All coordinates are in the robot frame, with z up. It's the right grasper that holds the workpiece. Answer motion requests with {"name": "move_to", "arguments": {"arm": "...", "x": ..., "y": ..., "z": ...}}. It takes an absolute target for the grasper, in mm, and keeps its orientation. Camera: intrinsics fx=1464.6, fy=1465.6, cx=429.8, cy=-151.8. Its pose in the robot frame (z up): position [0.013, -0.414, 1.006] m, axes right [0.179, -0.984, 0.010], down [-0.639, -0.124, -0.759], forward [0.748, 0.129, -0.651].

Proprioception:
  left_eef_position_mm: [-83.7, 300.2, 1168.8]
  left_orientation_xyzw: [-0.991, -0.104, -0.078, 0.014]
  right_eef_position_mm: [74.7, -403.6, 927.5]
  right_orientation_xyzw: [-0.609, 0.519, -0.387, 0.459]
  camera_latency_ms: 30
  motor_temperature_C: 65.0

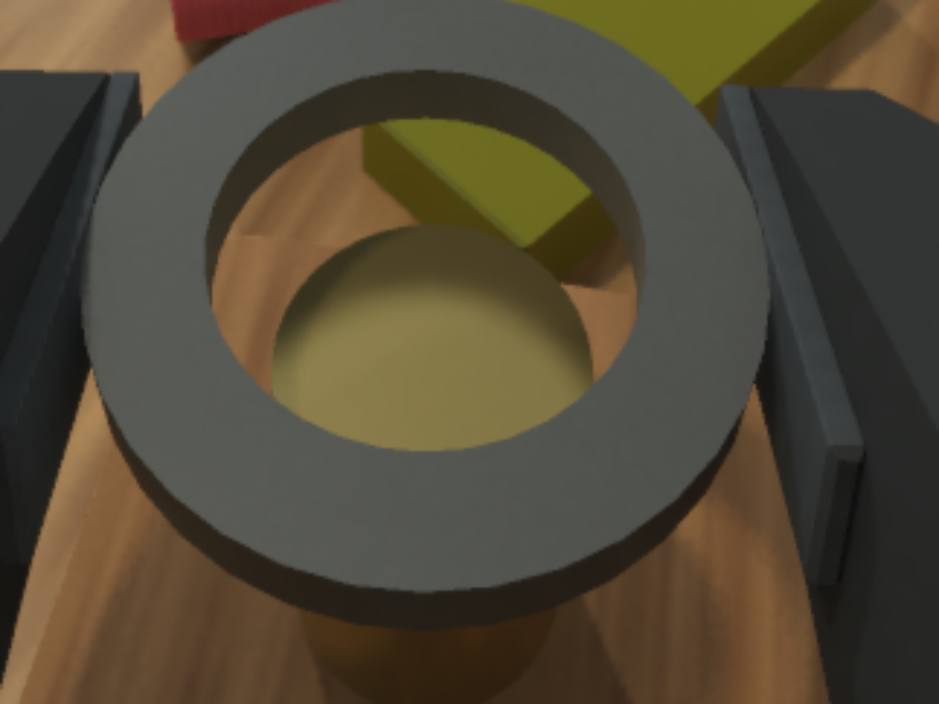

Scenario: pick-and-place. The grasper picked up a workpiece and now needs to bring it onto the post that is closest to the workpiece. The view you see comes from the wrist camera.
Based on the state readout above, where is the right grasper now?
[74.7, -403.6, 927.5]
